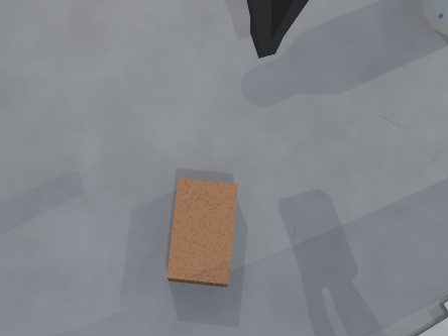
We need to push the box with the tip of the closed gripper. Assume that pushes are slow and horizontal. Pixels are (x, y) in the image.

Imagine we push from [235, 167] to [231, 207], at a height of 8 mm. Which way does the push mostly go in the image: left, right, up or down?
down

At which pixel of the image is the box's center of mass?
[202, 233]

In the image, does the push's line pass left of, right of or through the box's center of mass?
Right of it

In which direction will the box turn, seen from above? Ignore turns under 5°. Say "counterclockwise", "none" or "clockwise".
clockwise
